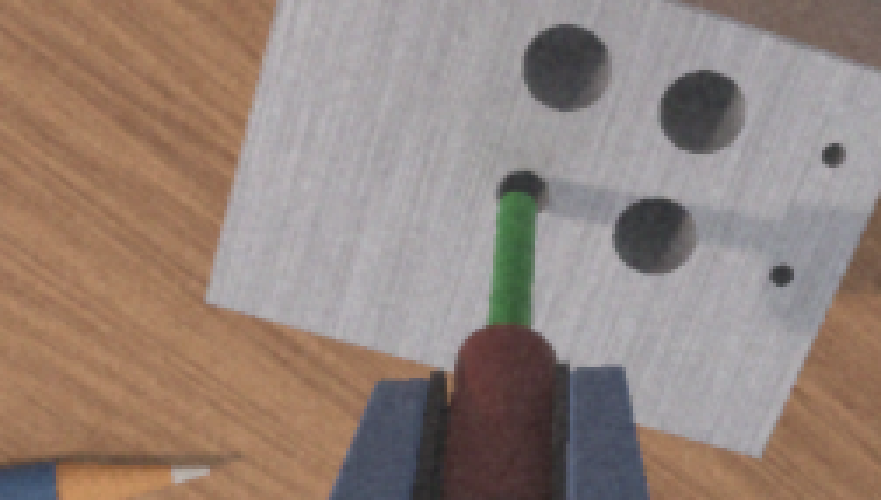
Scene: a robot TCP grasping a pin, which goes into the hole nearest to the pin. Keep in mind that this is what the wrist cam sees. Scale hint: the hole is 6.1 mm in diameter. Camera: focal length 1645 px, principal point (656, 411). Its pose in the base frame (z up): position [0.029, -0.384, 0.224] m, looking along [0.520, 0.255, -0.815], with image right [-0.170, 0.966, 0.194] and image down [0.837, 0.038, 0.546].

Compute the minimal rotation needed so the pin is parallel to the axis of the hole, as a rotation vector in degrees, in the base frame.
[0, -3, 0]
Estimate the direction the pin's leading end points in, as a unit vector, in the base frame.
[-0.02, 0.15, -0.99]
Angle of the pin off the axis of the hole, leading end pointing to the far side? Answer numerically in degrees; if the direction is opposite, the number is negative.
-3
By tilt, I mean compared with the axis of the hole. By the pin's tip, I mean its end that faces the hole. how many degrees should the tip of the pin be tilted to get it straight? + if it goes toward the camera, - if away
-3°
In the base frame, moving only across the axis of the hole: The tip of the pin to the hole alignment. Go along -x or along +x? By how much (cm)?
0.0 cm
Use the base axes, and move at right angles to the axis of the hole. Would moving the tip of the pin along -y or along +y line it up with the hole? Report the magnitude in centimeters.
+y, 0.1 cm
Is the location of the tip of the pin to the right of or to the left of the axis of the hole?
left
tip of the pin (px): (517, 209)
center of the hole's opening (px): (523, 196)
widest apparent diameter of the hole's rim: 51 px
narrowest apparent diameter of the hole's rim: 47 px
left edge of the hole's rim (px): (498, 194)
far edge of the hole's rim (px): (522, 219)
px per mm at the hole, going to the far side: 7.8
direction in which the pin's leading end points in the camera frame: [-0.04, -0.55, 0.83]
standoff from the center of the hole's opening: 0.5 cm
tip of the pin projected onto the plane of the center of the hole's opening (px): (518, 192)
